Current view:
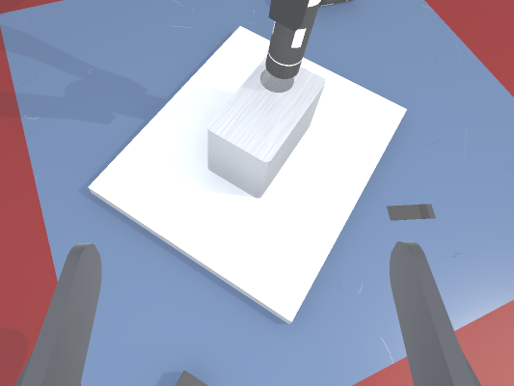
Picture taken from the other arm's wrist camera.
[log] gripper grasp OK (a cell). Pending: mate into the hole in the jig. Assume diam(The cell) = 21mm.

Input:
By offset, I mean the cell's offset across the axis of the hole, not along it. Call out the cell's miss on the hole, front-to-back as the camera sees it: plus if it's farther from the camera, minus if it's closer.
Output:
-1.5 mm
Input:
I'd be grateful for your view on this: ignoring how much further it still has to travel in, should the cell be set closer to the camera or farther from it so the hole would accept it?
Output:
farther
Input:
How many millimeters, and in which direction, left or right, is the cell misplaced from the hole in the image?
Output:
1.5 mm, right
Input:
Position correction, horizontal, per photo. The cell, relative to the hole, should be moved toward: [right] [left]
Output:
Left
